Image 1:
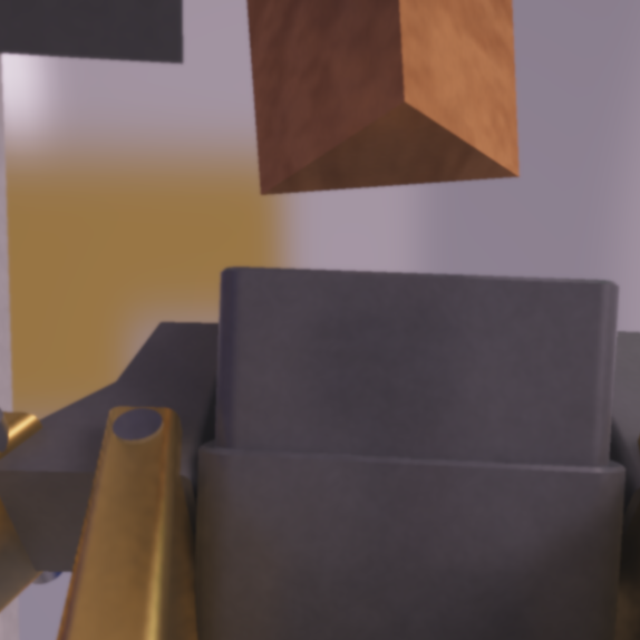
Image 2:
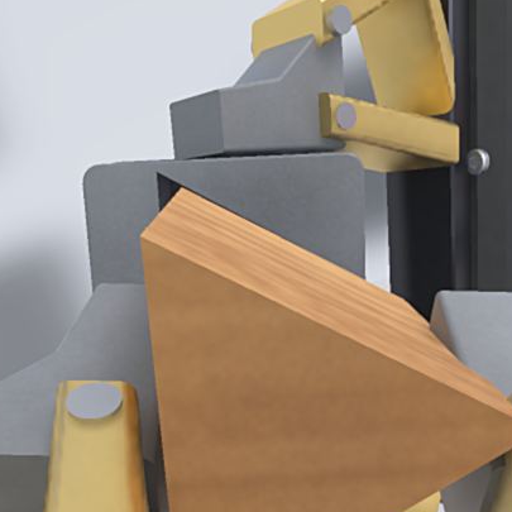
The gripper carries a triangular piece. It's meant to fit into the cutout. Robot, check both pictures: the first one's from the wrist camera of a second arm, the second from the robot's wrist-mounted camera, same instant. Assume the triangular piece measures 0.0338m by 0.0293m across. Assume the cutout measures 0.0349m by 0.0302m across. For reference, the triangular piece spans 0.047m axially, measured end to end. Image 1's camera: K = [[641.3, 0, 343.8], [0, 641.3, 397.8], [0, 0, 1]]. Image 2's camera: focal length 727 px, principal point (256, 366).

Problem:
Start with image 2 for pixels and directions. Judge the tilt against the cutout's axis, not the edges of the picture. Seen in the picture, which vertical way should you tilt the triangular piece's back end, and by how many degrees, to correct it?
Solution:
Up, 6°
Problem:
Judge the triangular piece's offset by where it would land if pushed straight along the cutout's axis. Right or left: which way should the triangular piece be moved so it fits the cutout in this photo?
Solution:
left
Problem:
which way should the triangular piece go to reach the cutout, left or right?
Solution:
left
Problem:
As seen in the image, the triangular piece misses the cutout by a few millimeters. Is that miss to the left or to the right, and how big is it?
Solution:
To the right, 5.4 mm
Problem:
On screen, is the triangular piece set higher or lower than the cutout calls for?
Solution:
lower
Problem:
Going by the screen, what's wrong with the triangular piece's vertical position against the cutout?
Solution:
It's low
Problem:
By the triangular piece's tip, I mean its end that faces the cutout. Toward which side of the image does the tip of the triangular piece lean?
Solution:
Left
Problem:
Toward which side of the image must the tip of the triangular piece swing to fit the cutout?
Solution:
Right
